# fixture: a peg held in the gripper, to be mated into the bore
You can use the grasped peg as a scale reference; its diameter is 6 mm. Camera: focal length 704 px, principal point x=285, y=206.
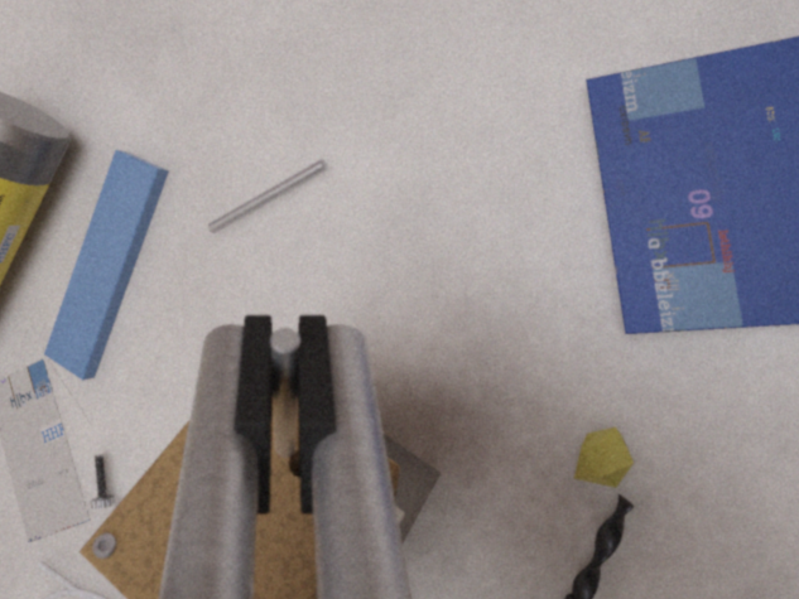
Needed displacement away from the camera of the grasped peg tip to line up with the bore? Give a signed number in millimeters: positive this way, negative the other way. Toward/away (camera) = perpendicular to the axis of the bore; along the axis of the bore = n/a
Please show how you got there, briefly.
Tip at x=285, y=447, bore at x=302, y=463
Gap along the axis ≈ 7.9 mm
Pushed straight in, it lands at x=287, y=456
Its miss has a component of 10.9 px further from the camera
Scale that way ≈ 3.49 px/mm
Offset = 10.9 / 3.49 = 3.1 mm
Final answer: -3.1

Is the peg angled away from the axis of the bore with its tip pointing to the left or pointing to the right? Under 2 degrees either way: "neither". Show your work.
Tip at x=285, y=447
50 mm back along its center line: x=285, y=373
If it were straight, that would be at x=265, y=374
The difference has a component of 19.6 px to the right
At about 4.45 px/mm, that's 19.6 / 4.45 = 4.4 mm
Its rear end leans asin(4.4 / 50) = 5° that way, so its tip points to the left
Final answer: left
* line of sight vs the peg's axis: 18 degrees
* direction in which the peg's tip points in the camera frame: [0.00, 0.61, 0.80]
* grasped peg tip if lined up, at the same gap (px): x=300, y=454
